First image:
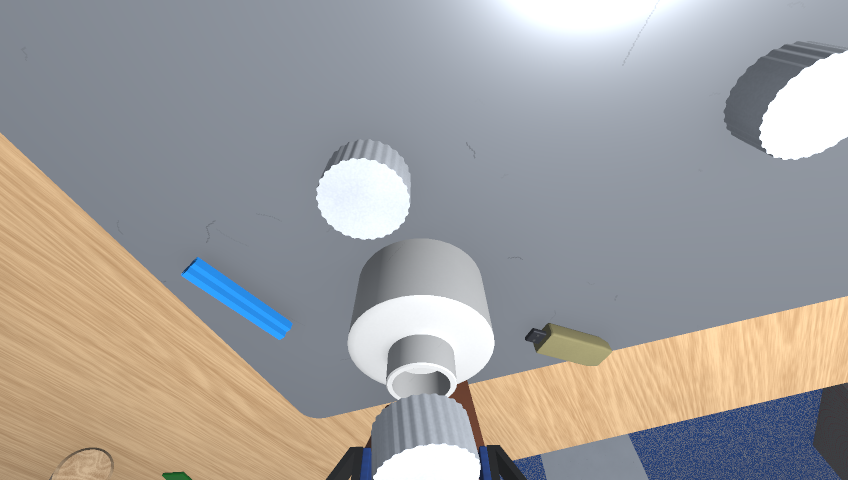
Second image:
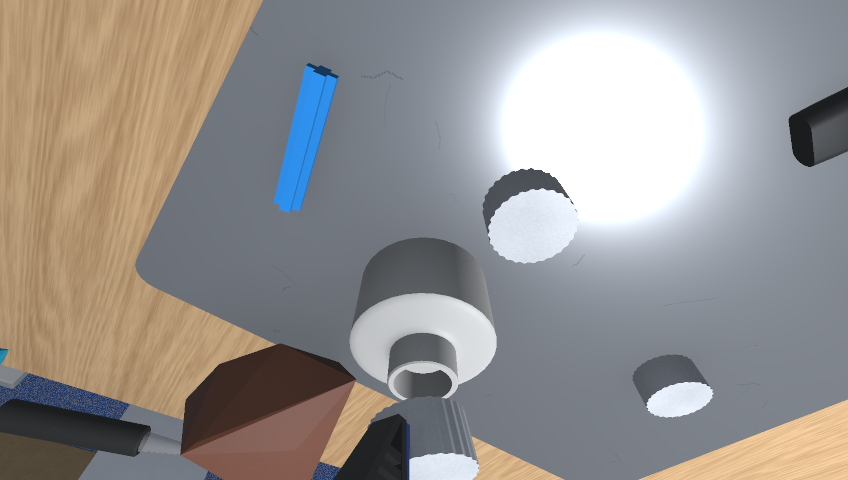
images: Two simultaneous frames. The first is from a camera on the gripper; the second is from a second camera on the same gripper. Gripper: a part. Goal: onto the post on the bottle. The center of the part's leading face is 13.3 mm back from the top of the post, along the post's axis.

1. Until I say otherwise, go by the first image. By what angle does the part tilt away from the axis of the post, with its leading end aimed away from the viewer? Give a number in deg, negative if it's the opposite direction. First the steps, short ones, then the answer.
If it were straight, the part would be seen about 62° from end-on
It's seen about 55° from end-on
Its back end leans 62 - 55 = 7° toward the viewer, so its leading end points away from the viewer
Final answer: 7
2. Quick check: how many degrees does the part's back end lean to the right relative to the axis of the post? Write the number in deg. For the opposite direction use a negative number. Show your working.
Leading end at (420, 427)
10 mm back along its center line: (424, 458)
If it were straight, that would be at (420, 461)
The difference has a component of 4.1 px to the right
At about 3.46 px/mm, that's 4.1 / 3.46 = 1.2 mm
Its back end leans asin(1.2 / 10) = 7° that way, so its leading end points to the left
Final answer: 7
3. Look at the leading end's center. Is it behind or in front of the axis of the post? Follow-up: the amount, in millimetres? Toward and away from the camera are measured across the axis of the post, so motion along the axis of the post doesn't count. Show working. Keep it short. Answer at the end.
The first image: leading end at (420, 427), post at (421, 385)
The second image: leading end at (416, 423), post at (422, 384)
Let g be the gap along the axis, d the offset away from the first image's camera, and s the offset to the right in the first image
s ≈ -0.4 mm
In the first image it looks 12.1 mm out along the axis: 0.84 g + 0.55 d = 12.1
In the second image it looks -1.7 mm across the axis (right is positive): -0.87 d + 0.49 s = -1.7
Solving: g = 13.3 mm, d = 1.7 mm
Final answer: behind, 1.7 mm
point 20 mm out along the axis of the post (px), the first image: (422, 447)
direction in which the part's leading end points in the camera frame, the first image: [-0.12, -0.46, 0.88]
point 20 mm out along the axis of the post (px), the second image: (422, 445)
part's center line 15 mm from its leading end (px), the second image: (425, 477)
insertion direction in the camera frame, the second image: [0.01, -0.57, 0.82]
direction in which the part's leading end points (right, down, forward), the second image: [-0.16, -0.59, 0.79]
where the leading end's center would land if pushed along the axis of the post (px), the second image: (417, 385)
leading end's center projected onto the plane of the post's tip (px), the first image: (420, 388)
